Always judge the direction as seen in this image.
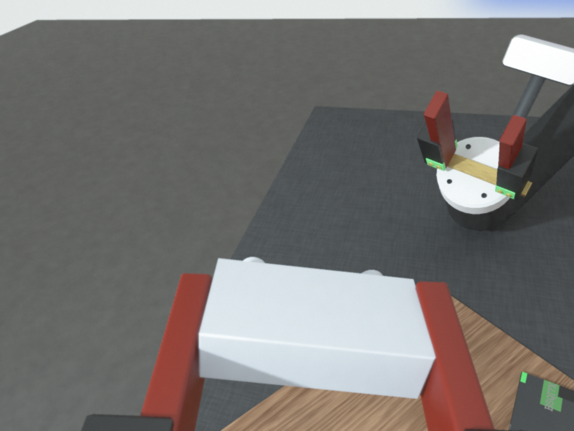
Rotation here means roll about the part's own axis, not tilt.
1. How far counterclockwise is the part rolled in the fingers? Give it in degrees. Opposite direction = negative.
-5
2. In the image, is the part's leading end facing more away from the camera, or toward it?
away
